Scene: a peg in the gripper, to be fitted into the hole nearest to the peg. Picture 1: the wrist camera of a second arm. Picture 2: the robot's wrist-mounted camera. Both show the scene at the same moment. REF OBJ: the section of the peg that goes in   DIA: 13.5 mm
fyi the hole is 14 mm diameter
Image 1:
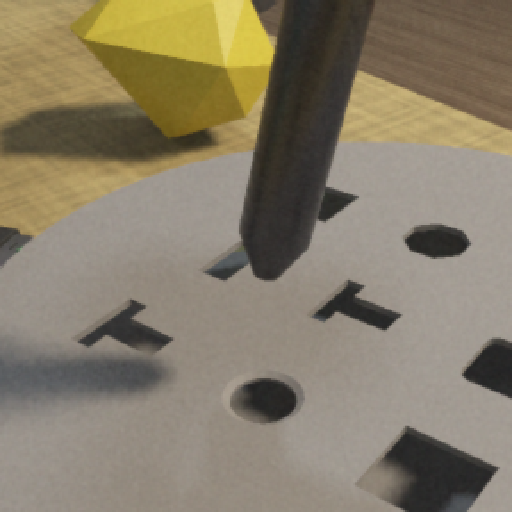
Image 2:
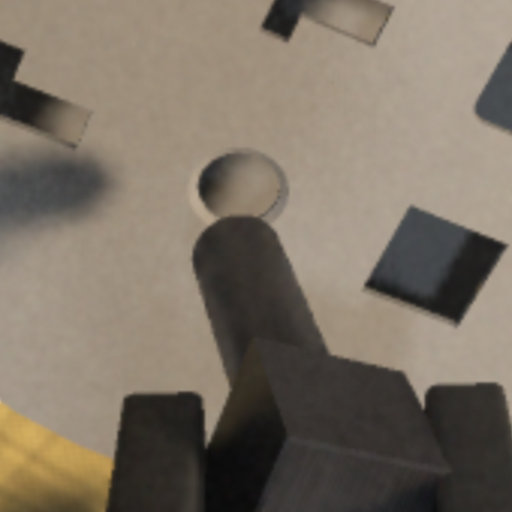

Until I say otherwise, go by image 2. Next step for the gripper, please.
Tilt the peg's rear end 11° left and 6° away from the camera, pivoting on its tip. Shift the peg 1.2 mm right and 7.1 mm away from the camera. Then push it straight in.

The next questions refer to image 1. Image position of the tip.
(265, 273)

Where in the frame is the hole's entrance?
(263, 396)

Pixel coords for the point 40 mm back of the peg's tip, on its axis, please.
(317, 53)

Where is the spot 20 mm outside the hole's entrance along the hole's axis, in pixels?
(261, 317)

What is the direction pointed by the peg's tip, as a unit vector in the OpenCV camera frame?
[-0.18, 0.73, 0.66]

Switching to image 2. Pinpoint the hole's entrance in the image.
(238, 191)

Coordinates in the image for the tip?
(228, 231)

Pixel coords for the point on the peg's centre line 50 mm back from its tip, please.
(295, 412)

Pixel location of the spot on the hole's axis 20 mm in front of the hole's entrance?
(234, 254)

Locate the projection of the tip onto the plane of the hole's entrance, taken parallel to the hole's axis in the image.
(233, 153)

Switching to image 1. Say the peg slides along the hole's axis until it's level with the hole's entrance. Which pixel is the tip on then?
(267, 374)
